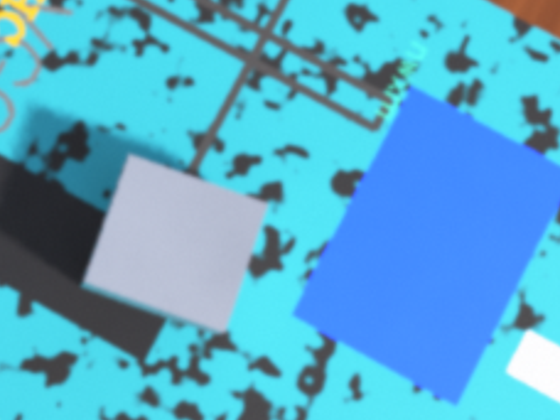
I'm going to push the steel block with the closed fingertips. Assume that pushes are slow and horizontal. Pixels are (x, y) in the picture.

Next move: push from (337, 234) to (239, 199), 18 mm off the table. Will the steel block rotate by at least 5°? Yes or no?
Yes
